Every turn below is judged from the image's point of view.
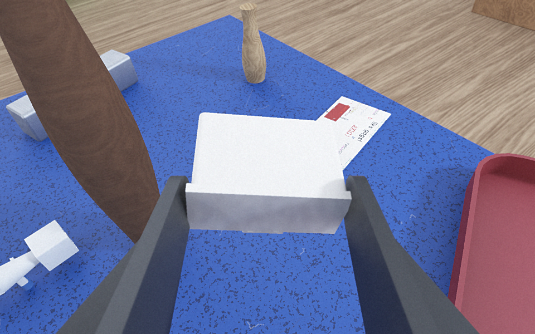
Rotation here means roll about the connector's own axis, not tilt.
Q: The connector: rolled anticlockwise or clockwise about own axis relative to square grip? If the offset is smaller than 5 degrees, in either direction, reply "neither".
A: clockwise
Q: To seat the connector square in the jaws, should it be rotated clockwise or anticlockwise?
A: anticlockwise
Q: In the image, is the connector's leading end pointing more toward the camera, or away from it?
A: away
